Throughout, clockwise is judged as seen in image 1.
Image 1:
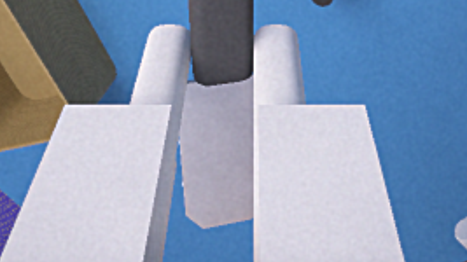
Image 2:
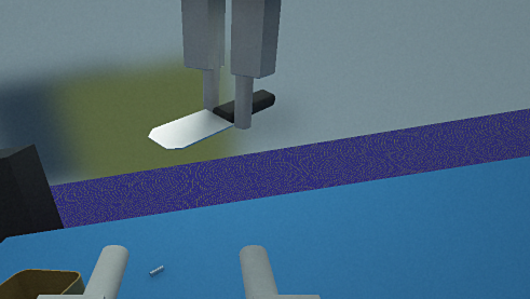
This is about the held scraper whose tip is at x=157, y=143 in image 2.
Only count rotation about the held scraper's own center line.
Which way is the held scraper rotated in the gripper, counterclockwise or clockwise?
Counterclockwise
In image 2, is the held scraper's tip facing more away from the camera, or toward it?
Toward
